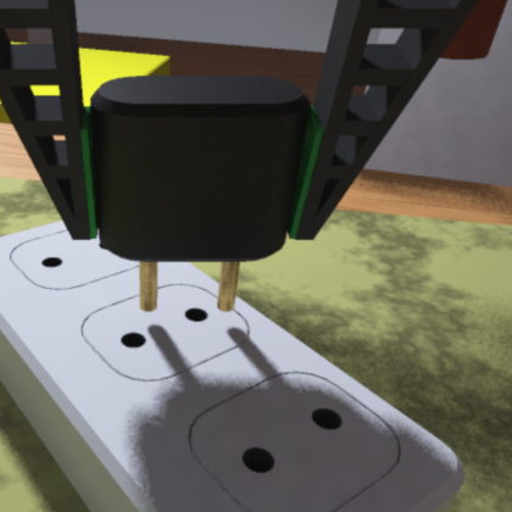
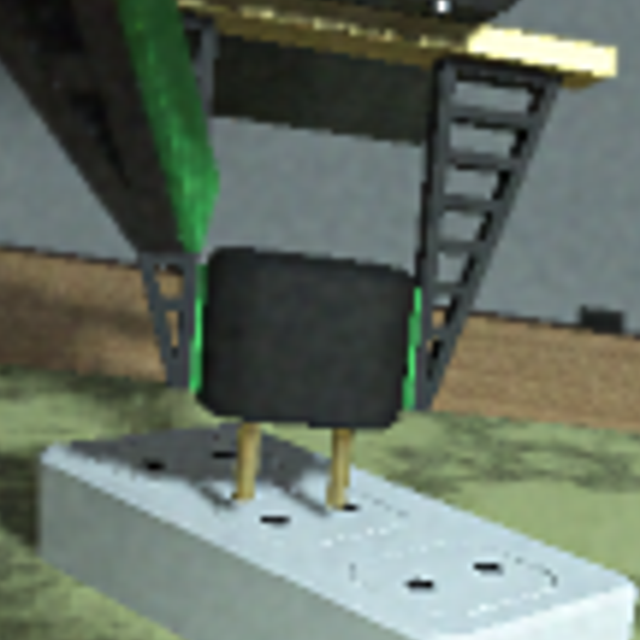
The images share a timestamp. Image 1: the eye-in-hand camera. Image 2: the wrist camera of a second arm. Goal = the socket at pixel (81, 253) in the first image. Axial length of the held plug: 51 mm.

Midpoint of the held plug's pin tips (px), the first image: (187, 308)
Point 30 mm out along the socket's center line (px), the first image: (75, 152)
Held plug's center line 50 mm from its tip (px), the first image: (199, 94)
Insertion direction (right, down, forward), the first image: [-0.02, 0.78, 0.62]
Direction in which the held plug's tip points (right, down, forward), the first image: [0.00, 0.77, 0.64]
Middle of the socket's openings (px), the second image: (455, 576)
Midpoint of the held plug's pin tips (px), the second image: (289, 503)
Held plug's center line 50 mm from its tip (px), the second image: (314, 265)
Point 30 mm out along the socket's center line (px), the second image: (472, 429)
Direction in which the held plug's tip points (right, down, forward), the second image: [-0.15, 0.95, 0.27]
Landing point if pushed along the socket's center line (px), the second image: (288, 518)
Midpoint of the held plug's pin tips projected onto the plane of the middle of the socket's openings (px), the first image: (186, 318)
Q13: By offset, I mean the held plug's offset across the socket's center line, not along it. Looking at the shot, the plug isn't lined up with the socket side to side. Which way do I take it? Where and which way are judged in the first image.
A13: Left
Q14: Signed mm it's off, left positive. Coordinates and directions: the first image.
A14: -28 mm
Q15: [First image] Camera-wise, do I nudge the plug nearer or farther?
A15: farther
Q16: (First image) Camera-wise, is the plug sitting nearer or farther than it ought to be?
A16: nearer
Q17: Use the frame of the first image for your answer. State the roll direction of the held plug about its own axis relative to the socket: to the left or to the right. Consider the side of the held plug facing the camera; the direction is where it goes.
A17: Left
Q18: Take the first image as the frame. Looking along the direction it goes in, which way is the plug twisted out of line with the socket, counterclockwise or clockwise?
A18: It's twisted 34° clockwise out of line.
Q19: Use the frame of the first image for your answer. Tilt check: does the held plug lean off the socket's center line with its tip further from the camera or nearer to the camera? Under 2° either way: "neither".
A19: neither
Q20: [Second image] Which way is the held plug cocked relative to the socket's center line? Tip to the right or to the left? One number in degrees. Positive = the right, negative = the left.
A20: -1
